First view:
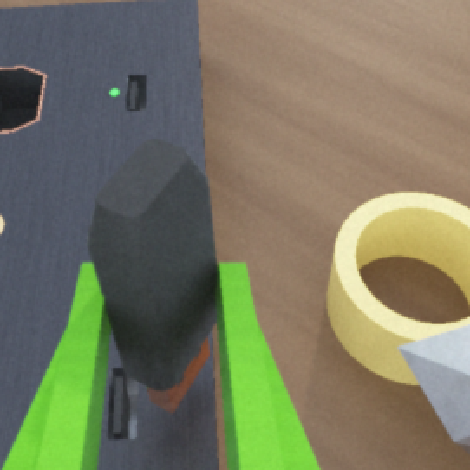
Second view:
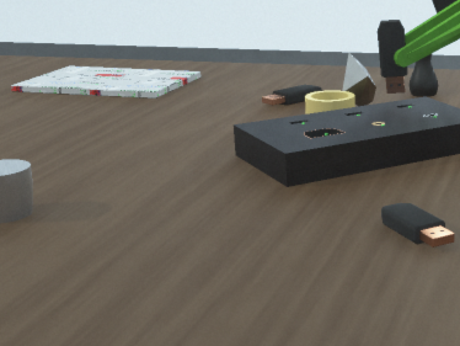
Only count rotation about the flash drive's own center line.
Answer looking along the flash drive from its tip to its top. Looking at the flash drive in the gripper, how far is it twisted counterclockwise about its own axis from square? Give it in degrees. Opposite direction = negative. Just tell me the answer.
+32
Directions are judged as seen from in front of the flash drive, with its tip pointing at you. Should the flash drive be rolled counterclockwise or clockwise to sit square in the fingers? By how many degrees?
clockwise, 32°
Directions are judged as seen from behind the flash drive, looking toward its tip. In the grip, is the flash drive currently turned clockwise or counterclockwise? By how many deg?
clockwise, 32°
